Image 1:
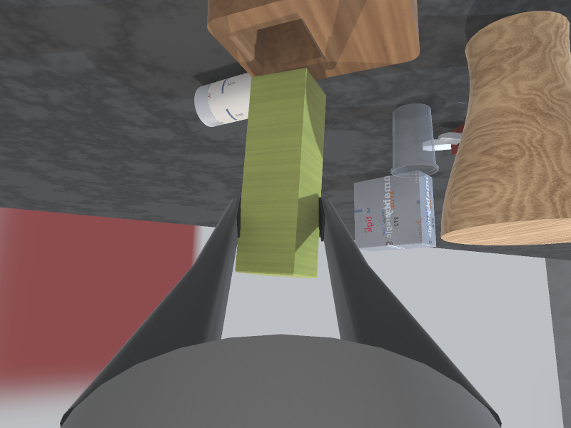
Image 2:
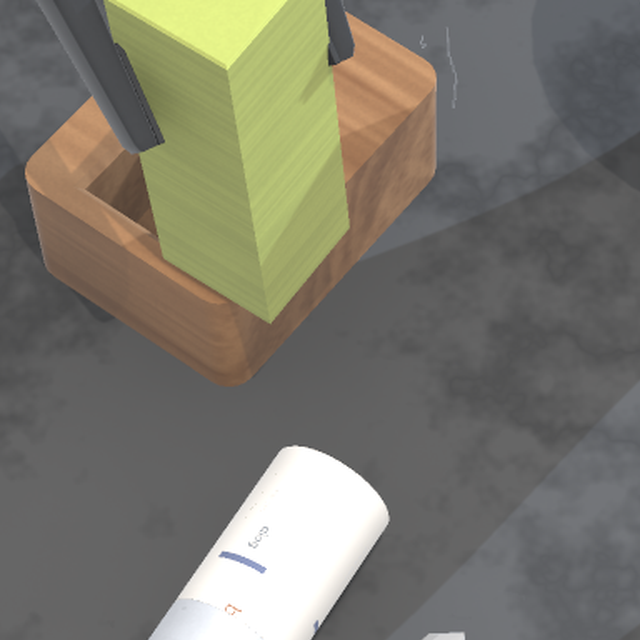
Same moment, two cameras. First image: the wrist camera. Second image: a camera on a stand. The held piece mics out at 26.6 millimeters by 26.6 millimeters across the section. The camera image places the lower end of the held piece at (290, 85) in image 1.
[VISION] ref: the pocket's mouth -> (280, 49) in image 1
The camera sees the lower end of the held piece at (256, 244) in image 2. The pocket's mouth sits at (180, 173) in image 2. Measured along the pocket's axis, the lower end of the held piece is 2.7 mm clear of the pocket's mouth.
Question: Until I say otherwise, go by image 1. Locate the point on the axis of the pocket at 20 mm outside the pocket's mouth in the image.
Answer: (279, 94)
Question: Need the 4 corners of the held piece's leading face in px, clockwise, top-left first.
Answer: (253, 76), (305, 67), (324, 93), (277, 100)
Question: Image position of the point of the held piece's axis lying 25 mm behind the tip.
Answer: (286, 136)
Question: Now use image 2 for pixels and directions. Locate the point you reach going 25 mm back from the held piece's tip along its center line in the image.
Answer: (245, 177)
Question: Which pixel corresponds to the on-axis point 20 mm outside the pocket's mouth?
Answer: (172, 115)
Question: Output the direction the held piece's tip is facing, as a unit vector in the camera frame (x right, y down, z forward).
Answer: [0.04, 0.43, 0.90]
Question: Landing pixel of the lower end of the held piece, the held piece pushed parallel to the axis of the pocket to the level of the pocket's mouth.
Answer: (257, 251)
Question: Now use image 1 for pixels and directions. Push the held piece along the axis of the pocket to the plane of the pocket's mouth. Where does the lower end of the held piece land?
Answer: (290, 80)
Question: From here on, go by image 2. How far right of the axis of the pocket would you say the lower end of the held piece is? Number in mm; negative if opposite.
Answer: +14
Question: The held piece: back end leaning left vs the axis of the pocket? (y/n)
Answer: Yes
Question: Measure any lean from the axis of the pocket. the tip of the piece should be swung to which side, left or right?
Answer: left
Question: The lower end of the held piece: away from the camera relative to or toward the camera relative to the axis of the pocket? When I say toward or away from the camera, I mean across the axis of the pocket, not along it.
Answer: Toward
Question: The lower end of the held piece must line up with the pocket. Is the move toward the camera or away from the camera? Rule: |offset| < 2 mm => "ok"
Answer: Away
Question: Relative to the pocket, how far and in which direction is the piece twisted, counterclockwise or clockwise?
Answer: It's twisted 2° counterclockwise.
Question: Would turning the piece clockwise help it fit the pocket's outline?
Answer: Yes.
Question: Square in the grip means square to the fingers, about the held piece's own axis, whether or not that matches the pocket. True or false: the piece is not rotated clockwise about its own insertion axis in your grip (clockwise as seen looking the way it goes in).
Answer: True
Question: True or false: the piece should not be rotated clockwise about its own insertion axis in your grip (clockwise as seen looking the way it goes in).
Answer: False
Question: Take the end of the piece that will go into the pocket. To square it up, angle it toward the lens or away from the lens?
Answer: Toward the lens
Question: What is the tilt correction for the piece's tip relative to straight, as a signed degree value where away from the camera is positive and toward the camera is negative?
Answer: -2°
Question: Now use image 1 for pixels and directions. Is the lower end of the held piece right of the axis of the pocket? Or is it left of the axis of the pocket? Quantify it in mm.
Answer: 5 mm right
